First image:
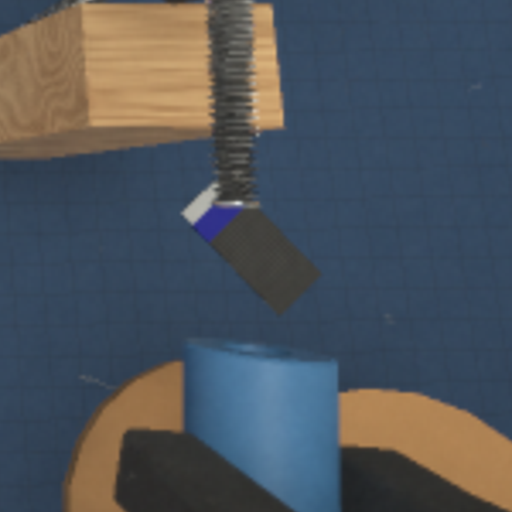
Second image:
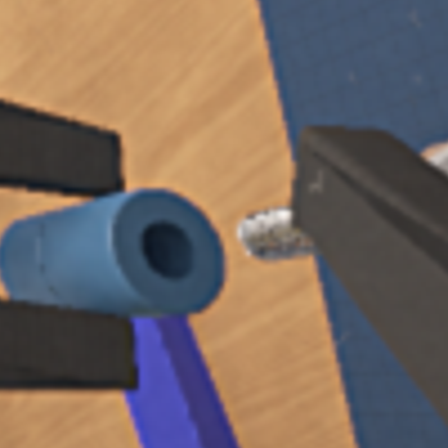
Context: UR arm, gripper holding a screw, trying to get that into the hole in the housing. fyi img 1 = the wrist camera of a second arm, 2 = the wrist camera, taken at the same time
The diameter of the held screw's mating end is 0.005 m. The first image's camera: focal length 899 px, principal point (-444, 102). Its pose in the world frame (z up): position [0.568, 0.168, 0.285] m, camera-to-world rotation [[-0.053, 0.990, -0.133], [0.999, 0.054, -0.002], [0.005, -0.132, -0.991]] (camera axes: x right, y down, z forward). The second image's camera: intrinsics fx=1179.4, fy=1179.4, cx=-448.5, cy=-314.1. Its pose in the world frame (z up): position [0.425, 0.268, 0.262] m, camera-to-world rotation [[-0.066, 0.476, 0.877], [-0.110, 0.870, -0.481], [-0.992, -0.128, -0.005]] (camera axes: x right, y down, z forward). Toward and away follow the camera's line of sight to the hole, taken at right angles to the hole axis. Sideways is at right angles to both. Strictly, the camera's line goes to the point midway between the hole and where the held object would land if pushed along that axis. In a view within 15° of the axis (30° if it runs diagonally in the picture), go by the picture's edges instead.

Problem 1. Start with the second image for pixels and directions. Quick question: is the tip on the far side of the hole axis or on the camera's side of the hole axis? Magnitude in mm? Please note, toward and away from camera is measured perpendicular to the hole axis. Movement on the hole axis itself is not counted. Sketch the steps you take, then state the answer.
The second image: tip at (260, 237), hole at (168, 249)
The first image: tip at (235, 206), hole at (256, 349)
Let g be the gap along the axis, d the offset away from the second image's camera, and s the offset downward in the second image
s ≈ 0.0 mm
In the second image it looks 9.4 mm out along the axis: 0.44 g + 0.9 d = 9.4
In the first image it looks 16.4 mm out along the axis: 0.99 g + 0.07 d + 0.09 s = 16.4
Solving: g = 16.4 mm, d = 2.4 mm
Answer: Far side, 2.4 mm
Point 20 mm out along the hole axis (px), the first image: (255, 175)
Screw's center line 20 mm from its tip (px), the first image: (230, 40)
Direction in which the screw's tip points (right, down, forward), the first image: [-0.03, 1.00, -0.08]
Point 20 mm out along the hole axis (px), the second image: (256, 238)
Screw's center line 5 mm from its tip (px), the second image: (285, 232)
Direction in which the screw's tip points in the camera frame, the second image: [-0.01, 0.50, 0.86]
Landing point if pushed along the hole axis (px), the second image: (187, 247)
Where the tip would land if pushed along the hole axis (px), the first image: (236, 345)
